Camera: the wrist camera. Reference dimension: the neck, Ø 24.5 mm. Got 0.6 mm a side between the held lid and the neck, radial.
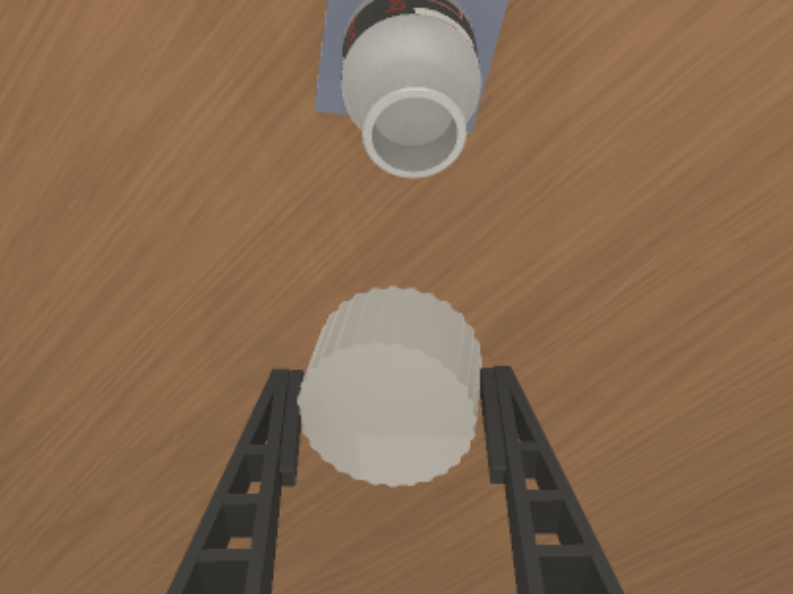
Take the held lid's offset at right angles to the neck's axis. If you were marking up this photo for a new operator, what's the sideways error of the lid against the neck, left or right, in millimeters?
Left, 5.4 mm

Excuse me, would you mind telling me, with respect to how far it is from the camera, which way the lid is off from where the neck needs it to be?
Too near the camera

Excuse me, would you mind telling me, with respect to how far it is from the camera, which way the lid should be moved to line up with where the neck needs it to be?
Farther from the camera

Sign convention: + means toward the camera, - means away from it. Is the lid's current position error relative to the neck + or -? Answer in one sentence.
The error is +.

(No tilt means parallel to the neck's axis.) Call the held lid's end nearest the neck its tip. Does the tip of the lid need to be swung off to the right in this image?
No.

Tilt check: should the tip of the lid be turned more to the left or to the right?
left

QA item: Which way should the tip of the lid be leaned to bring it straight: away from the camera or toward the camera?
The tip should be leaned 14° toward the camera.

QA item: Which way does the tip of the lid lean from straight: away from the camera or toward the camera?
The tip leans 14° away from the camera.

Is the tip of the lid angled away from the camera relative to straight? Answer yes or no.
yes
